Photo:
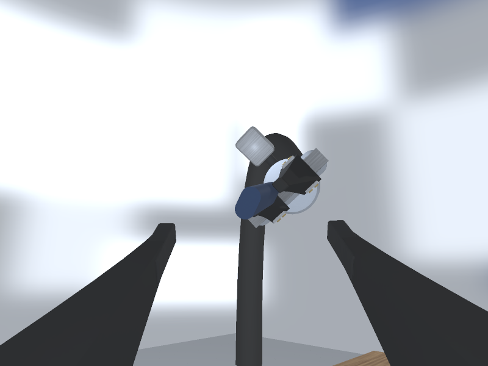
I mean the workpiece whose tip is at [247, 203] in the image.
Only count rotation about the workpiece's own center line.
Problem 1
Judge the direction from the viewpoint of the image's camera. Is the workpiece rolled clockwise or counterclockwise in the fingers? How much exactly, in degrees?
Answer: counterclockwise, 20.5 deg
